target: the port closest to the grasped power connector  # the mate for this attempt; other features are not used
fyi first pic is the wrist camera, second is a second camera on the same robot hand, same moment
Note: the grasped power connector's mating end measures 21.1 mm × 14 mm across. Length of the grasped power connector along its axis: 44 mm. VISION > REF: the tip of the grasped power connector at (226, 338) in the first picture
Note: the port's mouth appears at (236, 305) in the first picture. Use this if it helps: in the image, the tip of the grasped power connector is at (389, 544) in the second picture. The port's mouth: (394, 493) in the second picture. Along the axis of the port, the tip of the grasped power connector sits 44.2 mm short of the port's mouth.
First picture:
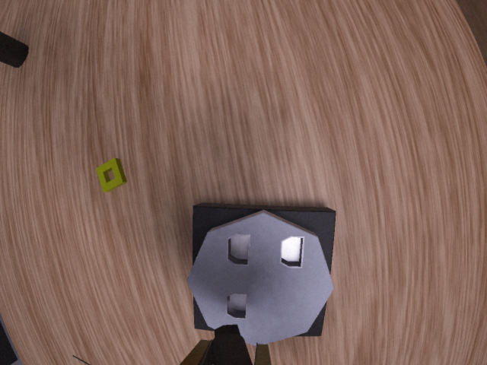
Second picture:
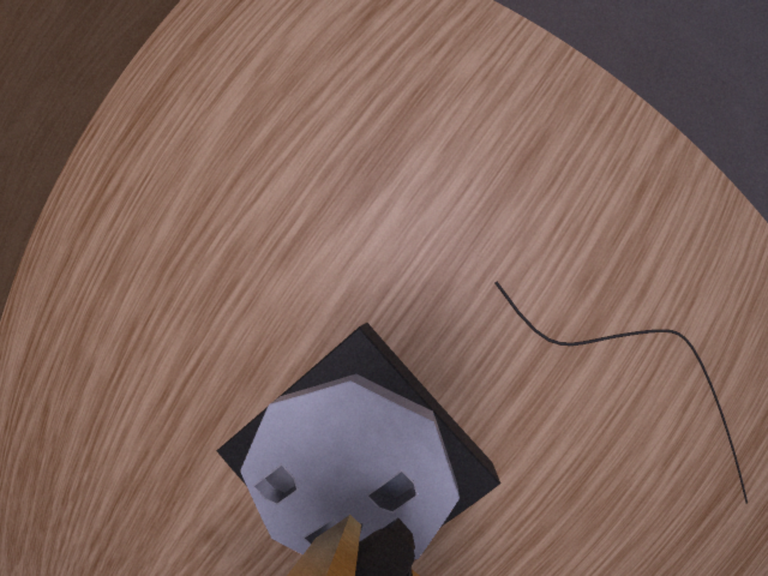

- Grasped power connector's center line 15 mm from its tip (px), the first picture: (228, 352)
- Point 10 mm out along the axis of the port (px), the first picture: (234, 312)
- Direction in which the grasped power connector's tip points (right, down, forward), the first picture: [-0.17, 0.00, 0.99]
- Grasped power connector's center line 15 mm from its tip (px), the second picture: (378, 559)
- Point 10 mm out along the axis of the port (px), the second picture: (393, 503)
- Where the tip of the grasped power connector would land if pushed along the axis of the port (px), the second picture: (397, 493)
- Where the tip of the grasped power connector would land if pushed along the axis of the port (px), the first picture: (235, 306)
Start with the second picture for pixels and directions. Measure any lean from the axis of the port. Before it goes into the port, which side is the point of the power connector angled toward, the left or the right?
It's angled toward the right.
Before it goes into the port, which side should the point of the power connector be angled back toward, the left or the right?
It should be angled back toward the left.
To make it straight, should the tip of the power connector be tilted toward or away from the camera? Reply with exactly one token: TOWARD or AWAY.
TOWARD
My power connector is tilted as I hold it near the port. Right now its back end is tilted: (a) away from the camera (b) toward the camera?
b
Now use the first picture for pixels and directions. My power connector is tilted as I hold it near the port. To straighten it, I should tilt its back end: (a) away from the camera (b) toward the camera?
a
